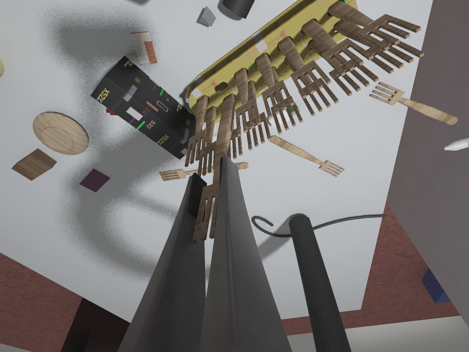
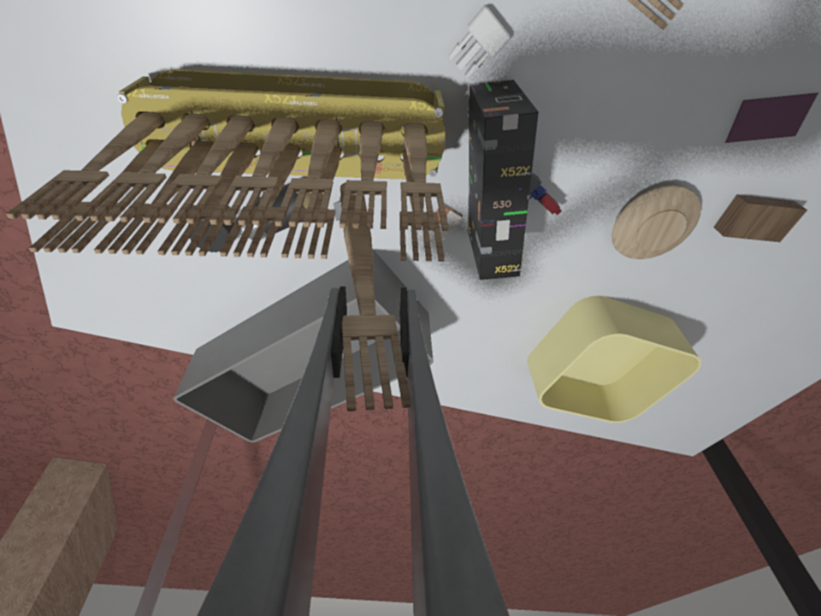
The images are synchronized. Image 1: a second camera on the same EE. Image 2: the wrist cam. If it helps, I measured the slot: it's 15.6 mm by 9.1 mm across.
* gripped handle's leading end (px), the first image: (229, 100)
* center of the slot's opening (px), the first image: (221, 87)
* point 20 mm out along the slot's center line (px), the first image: (221, 96)
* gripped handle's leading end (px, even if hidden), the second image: (351, 184)
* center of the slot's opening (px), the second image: (372, 155)
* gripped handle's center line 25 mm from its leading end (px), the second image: (354, 208)
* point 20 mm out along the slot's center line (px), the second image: (370, 169)
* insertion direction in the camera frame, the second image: [-0.03, -0.68, 0.73]
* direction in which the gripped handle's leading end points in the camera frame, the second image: [-0.16, -0.67, 0.72]
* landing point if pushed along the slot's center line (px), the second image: (355, 153)
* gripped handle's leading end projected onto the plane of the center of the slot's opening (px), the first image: (229, 83)

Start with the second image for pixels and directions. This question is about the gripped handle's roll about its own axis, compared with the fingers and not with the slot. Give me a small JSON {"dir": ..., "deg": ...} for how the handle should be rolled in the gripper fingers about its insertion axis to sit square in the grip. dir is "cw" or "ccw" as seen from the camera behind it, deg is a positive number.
{"dir": "ccw", "deg": 4}

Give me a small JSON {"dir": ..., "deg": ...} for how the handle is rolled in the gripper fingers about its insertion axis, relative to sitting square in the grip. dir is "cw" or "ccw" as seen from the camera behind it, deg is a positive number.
{"dir": "cw", "deg": 4}

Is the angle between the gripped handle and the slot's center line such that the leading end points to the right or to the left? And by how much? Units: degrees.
7° left

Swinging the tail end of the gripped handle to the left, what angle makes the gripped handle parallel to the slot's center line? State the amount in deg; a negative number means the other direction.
7

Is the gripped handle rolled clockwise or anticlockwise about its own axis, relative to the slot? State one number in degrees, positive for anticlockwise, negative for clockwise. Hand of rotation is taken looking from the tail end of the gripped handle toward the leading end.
-4

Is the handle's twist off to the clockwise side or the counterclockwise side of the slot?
clockwise
